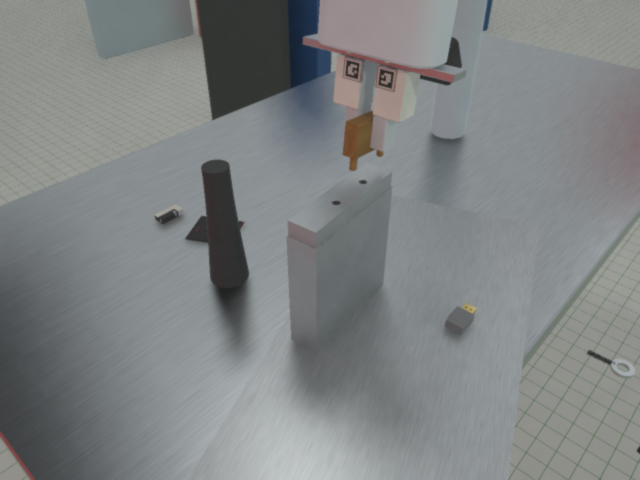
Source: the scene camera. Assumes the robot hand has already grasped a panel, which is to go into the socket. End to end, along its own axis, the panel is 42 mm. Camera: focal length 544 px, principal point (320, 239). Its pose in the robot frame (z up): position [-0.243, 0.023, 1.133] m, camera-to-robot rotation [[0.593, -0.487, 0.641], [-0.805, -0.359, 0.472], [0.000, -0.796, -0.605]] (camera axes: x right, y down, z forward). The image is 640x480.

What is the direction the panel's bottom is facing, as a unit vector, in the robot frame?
[-0.11, 0.00, -0.99]
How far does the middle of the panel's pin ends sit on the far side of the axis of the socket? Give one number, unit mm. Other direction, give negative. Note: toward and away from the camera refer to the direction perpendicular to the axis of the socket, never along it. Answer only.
16
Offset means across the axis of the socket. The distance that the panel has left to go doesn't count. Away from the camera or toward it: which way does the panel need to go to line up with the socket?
toward
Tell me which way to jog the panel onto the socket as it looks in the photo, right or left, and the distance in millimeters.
Left, 13 millimeters
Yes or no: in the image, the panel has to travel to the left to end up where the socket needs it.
Yes
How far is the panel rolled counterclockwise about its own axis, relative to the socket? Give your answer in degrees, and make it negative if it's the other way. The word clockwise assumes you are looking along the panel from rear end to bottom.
-2
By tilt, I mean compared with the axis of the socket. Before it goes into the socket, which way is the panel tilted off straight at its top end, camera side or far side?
Far side
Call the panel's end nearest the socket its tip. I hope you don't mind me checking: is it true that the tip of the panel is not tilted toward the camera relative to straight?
No
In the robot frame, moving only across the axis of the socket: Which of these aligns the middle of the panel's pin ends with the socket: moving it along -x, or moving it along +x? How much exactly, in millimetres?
20 mm -x
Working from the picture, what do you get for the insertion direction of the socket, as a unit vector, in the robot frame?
[0.00, 0.00, -1.00]
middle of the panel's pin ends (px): (366, 162)
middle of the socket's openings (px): (349, 191)
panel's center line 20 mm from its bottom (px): (369, 140)
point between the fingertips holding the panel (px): (368, 142)
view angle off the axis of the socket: 58°
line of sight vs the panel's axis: 66°
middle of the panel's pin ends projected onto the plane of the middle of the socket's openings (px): (365, 182)
